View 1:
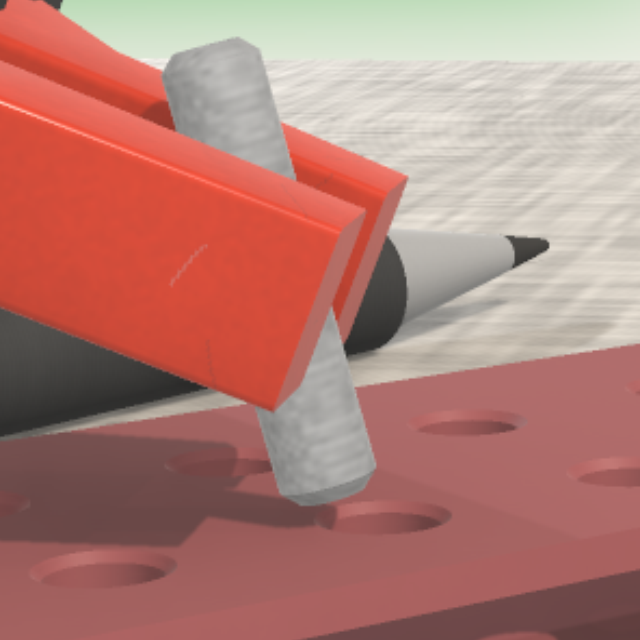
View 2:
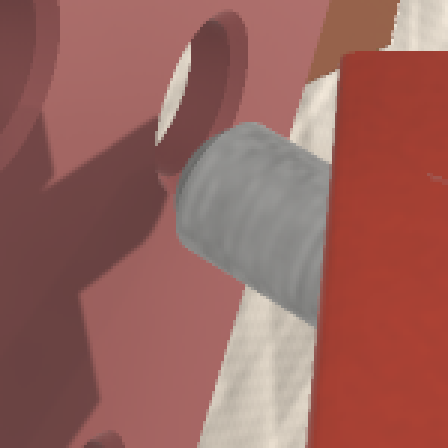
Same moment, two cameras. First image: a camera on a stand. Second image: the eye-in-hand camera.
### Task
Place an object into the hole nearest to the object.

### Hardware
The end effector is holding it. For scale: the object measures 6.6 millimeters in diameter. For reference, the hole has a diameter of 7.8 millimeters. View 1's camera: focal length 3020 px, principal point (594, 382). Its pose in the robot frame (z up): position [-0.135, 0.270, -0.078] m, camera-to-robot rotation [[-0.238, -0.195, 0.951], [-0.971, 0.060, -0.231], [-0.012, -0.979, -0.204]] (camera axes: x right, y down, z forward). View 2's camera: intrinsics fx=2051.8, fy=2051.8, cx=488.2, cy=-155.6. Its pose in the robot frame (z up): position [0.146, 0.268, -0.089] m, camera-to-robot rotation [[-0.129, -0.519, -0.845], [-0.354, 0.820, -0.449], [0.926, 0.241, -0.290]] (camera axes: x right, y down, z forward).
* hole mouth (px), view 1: (383, 517)
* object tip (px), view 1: (332, 495)
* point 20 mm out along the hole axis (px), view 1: (375, 220)
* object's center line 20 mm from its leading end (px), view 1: (250, 204)
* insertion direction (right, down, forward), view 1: [0.01, 0.98, 0.20]
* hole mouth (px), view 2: (203, 102)
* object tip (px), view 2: (207, 175)
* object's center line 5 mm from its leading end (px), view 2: (287, 223)
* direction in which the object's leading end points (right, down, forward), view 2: [-0.80, -0.37, 0.47]
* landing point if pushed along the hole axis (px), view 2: (174, 165)
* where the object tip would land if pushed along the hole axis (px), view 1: (333, 521)
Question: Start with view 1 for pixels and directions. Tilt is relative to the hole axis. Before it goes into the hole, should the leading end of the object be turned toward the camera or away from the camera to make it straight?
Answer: away
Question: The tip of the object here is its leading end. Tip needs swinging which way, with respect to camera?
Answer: Away from the camera.
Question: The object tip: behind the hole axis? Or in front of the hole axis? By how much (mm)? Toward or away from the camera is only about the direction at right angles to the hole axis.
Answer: 0.6 mm in front
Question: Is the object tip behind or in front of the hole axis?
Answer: in front
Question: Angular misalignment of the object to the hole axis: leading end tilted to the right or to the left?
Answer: right
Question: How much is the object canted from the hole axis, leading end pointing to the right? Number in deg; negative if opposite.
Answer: 13.8
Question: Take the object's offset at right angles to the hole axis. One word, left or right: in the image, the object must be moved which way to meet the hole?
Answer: right
